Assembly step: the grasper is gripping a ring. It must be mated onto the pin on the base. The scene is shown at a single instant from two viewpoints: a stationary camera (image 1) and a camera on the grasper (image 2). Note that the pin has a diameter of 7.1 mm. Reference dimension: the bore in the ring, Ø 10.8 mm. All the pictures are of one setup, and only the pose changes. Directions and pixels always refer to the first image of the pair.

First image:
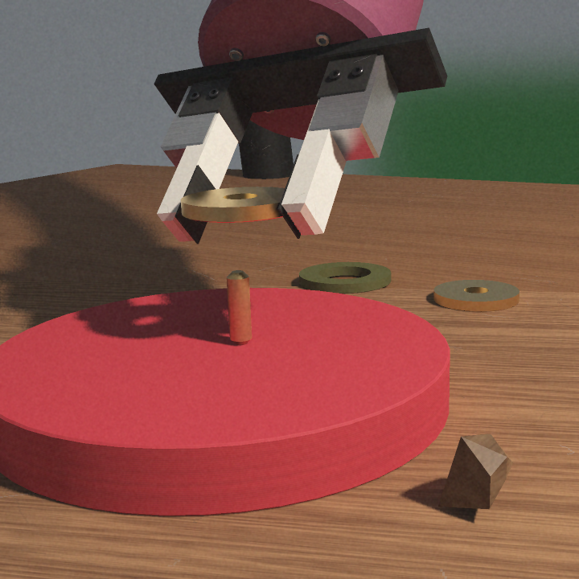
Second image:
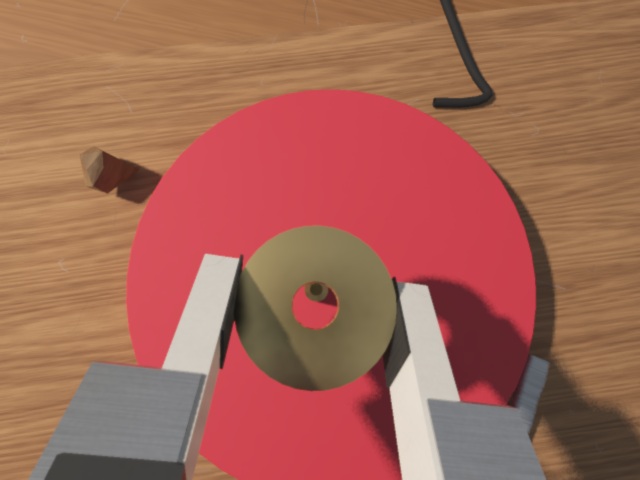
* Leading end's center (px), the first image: (241,211)

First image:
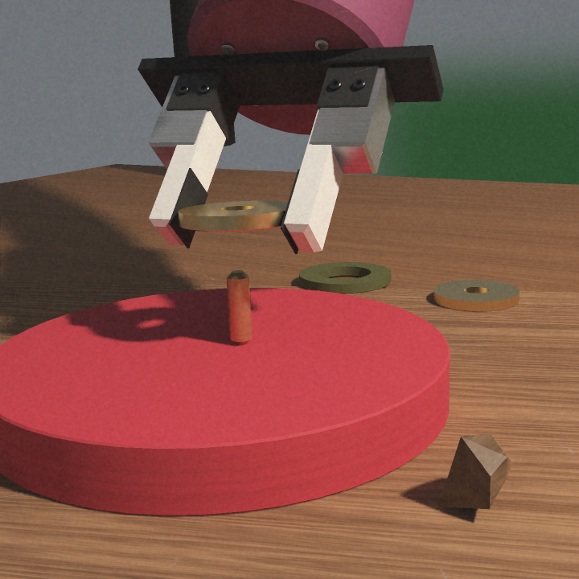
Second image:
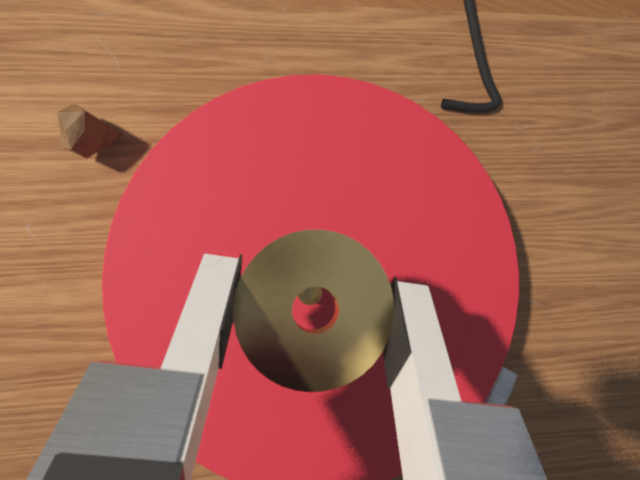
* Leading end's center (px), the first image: (239,222)
